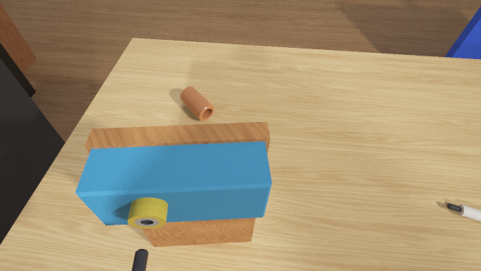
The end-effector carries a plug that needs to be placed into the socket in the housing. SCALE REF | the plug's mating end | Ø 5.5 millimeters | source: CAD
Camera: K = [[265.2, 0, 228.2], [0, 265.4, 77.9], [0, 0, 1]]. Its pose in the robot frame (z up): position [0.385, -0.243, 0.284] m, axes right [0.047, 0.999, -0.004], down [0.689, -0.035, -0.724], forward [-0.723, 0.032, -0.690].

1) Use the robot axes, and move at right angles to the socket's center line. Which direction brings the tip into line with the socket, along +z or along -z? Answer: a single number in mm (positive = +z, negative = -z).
0
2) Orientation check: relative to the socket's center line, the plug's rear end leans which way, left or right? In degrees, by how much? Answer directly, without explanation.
Left, 1°
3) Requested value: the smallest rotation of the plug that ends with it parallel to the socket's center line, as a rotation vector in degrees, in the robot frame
[0, 2, 1]
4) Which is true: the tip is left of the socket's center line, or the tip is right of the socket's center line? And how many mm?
0 mm
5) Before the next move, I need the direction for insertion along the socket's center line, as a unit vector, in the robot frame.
[-1.00, 0.00, 0.00]
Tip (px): (142, 250)
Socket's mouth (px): (146, 222)
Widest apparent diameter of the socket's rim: 13 px
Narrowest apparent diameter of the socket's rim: 5 px
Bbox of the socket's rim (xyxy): [140, 219, 153, 224]
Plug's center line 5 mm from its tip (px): (139, 264)
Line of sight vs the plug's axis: 75°
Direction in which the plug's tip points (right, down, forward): [-0.03, -0.67, 0.75]
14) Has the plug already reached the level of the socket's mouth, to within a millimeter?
No
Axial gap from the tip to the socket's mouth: 11 mm
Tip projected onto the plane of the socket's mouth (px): (146, 222)
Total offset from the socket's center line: 0 mm
